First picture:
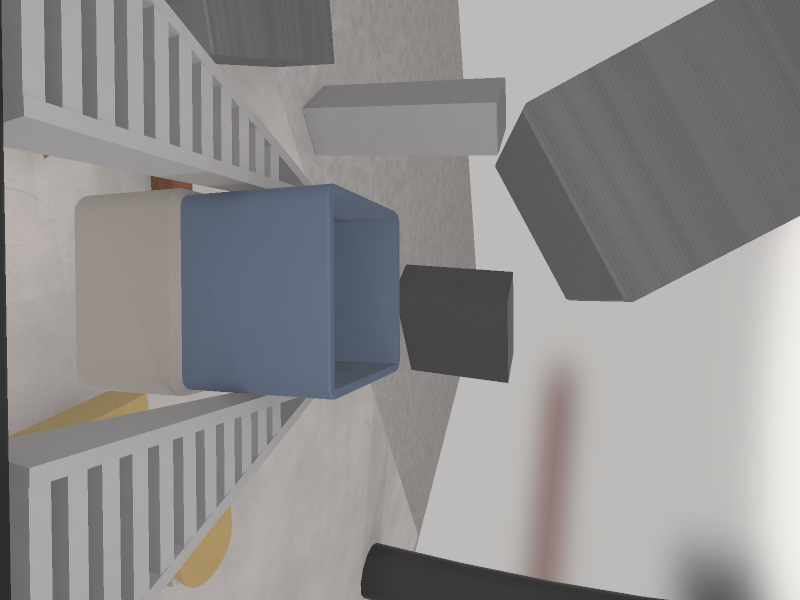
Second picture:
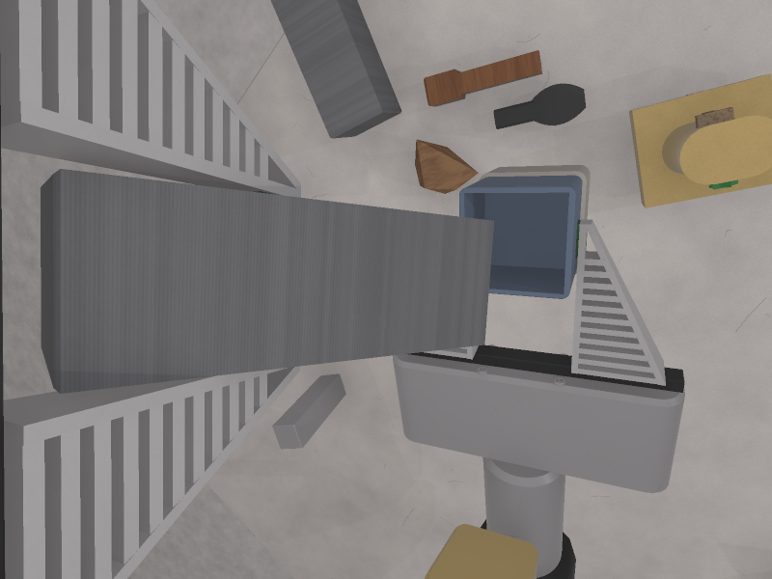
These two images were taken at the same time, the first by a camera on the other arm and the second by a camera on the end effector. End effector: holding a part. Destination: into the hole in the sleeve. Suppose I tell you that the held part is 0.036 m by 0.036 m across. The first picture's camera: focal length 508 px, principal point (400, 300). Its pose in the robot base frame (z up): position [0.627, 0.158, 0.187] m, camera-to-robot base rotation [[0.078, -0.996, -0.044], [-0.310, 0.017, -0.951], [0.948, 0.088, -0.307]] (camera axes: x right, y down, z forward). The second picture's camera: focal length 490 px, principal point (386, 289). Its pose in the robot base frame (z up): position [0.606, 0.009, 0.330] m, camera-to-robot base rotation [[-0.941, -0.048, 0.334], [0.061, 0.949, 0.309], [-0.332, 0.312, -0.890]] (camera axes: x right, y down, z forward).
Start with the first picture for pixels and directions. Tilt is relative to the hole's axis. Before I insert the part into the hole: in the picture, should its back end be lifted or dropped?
Dropped

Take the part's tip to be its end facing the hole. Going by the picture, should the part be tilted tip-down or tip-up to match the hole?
tip-up

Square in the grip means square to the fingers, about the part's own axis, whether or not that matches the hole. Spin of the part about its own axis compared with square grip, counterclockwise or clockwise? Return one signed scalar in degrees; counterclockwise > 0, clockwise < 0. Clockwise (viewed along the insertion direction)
-5

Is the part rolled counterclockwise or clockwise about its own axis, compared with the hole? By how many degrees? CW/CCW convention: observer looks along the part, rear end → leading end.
counterclockwise, 3 degrees

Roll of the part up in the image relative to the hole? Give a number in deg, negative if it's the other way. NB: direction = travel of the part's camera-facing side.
-3

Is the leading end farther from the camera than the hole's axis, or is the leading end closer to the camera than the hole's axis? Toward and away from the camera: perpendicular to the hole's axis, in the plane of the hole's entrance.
closer

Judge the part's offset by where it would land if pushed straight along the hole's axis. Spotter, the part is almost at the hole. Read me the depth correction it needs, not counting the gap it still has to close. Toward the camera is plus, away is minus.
-2 mm

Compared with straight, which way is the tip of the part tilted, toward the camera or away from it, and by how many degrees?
Toward the camera, 17°

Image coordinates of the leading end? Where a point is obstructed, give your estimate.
(548, 221)

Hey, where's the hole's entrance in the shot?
(370, 291)

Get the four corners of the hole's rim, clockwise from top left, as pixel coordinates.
(333, 193), (397, 219), (397, 363), (334, 389)

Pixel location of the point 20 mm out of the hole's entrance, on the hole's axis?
(458, 291)

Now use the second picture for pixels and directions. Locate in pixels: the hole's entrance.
(513, 243)

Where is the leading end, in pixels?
(447, 278)

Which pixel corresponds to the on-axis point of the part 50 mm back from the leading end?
(308, 276)

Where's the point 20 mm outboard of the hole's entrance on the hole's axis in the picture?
(502, 257)

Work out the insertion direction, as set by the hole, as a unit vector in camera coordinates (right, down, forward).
[0.41, -0.32, 0.86]

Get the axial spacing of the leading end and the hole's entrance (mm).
38 mm

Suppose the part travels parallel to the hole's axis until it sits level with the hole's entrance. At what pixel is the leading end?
(477, 248)

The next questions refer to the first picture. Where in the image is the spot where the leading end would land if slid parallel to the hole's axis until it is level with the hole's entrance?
(365, 229)

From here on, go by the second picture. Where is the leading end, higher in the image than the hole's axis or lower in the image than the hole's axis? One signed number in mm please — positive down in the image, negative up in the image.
4

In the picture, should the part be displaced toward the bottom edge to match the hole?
No
